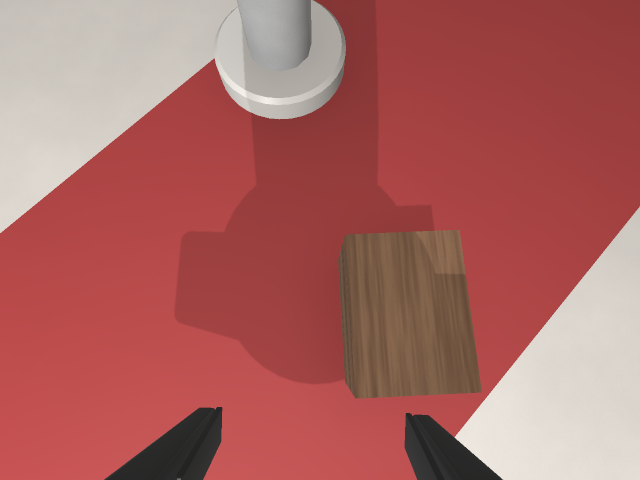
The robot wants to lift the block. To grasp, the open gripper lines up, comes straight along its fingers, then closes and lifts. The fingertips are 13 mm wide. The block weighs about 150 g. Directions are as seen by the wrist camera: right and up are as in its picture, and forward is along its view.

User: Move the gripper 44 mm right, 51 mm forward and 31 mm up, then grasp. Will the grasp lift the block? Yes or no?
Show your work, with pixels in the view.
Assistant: Open fingertips: [336, 315] and [471, 319]
Their height above the table: 43 mm
Way in: clear.
The fingers overlap it by 23 mm from their tips.
Width at the pads: 55 mm
Once gripped, the pads press on it about 5° from head-on.
Weight: about 150 g
Center of mass: [396, 313]
The pads can hold that.
Answer: Yes
